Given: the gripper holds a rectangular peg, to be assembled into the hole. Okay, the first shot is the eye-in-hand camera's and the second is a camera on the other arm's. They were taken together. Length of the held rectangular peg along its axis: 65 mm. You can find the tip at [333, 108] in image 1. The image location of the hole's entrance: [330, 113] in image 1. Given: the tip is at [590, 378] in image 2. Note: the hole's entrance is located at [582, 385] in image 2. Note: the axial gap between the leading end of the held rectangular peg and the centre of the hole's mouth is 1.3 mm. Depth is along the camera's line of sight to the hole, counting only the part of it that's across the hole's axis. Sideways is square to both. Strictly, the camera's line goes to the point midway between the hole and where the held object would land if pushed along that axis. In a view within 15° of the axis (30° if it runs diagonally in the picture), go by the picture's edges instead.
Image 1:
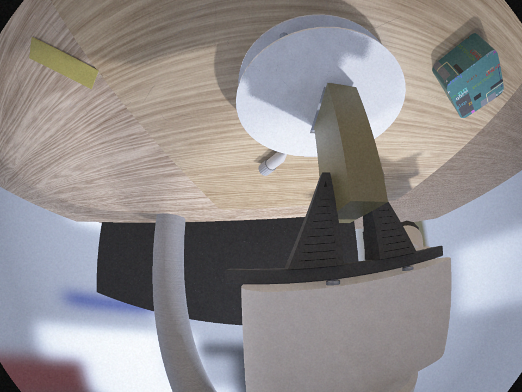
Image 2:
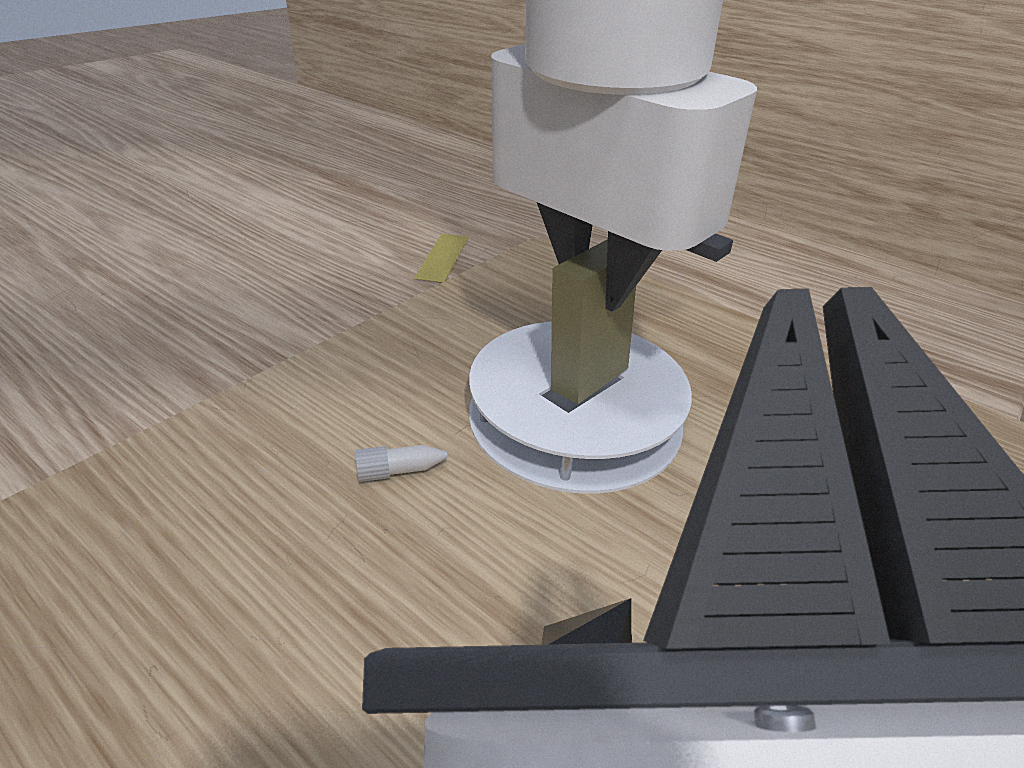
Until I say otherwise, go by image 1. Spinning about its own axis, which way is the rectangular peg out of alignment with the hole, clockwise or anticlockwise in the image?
It's out anticlockwise.
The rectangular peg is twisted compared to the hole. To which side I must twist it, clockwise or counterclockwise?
Clockwise
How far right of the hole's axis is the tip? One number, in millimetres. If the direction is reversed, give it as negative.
2.7
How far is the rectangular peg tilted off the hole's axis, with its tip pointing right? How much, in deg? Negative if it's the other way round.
3.7
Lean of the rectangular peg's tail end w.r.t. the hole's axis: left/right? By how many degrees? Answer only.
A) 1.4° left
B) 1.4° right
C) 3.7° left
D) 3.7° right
C
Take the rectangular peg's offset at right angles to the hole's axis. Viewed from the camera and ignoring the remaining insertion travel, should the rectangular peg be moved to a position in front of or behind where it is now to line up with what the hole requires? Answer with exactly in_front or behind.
behind
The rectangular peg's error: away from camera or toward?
Toward the camera.
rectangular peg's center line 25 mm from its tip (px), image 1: [340, 141]
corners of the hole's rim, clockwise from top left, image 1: [324, 86], [355, 91], [334, 134], [309, 133]
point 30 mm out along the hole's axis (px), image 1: [341, 152]
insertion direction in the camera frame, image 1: [-0.02, -0.94, 0.35]
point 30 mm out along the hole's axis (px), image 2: [589, 334]
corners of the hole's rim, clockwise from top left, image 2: [538, 393], [595, 360], [624, 377], [568, 413]
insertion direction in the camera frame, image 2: [-0.04, 0.80, 0.60]
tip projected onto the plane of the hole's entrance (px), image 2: [589, 380]
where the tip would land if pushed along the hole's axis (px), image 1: [332, 107]
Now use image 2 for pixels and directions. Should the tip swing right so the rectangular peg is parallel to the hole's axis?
no
